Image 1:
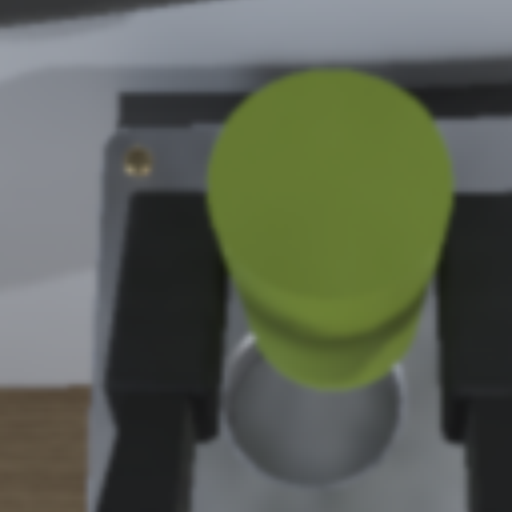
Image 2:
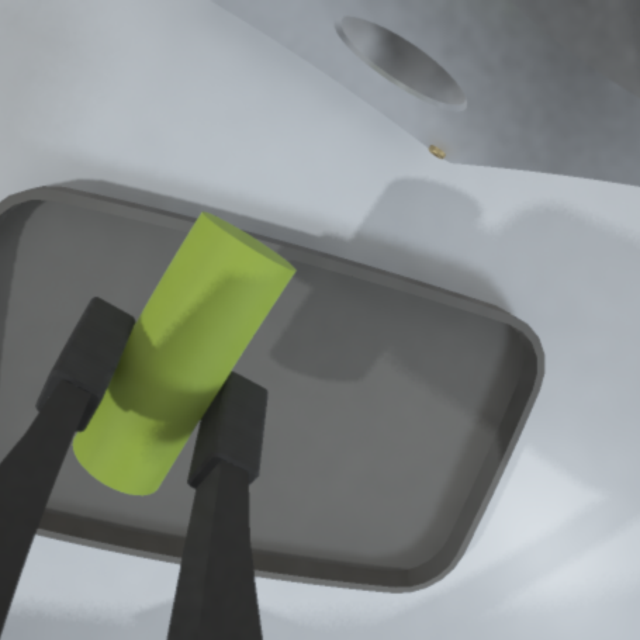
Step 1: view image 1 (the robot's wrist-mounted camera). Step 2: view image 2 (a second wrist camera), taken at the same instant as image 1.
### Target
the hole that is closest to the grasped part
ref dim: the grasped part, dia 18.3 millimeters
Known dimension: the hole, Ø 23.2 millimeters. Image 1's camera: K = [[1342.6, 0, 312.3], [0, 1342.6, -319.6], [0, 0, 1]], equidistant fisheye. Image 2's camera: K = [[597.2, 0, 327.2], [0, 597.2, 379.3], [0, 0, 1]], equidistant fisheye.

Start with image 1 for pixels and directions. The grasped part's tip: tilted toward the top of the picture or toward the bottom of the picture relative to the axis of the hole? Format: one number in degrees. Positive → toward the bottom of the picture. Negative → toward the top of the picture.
0
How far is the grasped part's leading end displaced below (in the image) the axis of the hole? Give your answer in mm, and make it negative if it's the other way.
-5.3
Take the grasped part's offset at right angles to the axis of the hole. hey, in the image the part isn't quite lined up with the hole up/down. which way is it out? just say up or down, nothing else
up
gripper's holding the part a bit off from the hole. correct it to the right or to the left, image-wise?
to the left
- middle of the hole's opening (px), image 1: (312, 401)
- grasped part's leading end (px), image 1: (334, 308)
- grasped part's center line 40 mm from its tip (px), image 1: (331, 207)
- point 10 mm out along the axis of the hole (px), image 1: (310, 390)
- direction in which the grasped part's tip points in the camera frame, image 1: [0.02, 0.62, 0.78]
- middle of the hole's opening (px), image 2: (399, 64)
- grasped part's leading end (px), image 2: (249, 240)
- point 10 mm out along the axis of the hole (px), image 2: (364, 114)
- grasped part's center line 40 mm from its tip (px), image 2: (134, 431)
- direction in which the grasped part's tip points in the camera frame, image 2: [0.56, -0.80, -0.21]
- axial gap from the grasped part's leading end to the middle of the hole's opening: 37.0 mm
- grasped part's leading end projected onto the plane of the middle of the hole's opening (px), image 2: (375, 57)
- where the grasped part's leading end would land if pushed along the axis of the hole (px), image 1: (336, 362)
